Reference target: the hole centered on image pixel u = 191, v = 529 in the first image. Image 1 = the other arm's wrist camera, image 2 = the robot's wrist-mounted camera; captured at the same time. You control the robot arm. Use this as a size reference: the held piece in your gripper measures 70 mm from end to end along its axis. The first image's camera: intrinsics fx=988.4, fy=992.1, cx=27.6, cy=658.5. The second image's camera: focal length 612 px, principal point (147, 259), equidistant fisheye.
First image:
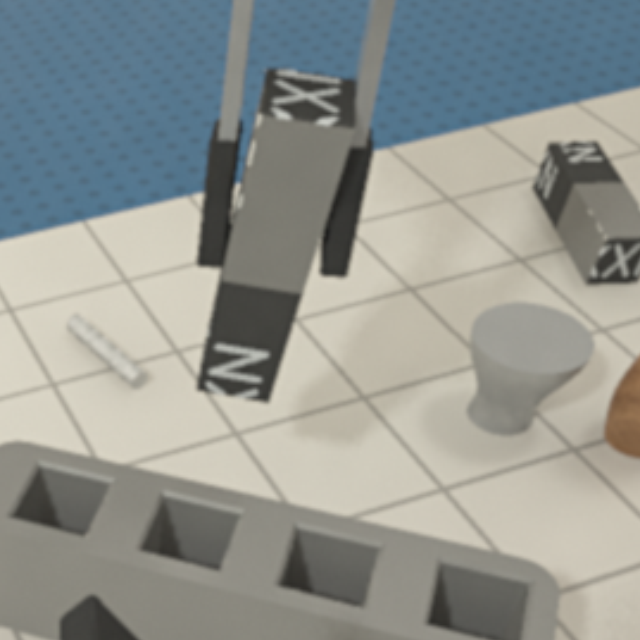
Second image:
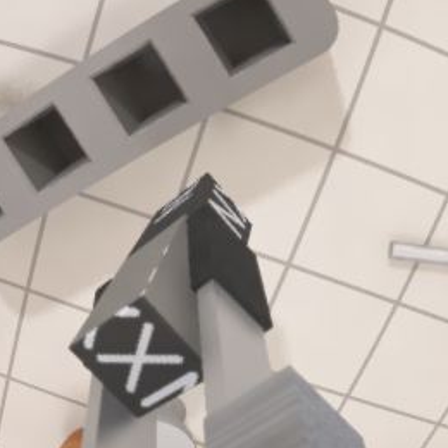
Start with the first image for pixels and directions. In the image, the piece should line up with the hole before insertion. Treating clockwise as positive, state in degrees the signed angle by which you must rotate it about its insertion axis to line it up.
+10°

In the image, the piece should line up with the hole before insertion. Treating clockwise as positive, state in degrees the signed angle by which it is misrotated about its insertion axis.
-10°

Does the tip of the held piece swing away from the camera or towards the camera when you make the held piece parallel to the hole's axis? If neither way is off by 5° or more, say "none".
none

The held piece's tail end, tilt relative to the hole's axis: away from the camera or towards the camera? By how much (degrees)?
towards, 2°

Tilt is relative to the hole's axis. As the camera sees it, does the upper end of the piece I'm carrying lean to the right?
Yes

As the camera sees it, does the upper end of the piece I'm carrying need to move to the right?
No

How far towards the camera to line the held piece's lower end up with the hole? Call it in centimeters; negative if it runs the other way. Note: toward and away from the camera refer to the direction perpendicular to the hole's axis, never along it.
3.73

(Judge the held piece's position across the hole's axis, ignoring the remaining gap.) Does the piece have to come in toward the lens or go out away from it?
in
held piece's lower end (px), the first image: (235, 374)
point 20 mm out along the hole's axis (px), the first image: (198, 470)
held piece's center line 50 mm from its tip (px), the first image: (284, 189)
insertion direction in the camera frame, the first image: [0.05, 0.59, 0.80]
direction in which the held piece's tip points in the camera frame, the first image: [-0.04, 0.56, 0.83]
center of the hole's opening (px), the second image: (138, 90)
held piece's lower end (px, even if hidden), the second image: (204, 217)
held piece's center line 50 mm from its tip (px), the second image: (164, 307)
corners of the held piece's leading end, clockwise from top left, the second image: (160, 211), (207, 174), (249, 223), (200, 258)
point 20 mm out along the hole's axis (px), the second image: (125, 99)
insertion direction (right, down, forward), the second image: [0.15, -0.38, 0.91]
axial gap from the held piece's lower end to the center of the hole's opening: 1.92 cm
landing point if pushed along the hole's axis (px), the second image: (208, 196)
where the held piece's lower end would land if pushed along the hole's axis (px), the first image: (227, 432)

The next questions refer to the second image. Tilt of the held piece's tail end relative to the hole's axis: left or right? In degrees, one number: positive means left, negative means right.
5

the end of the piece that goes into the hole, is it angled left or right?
right
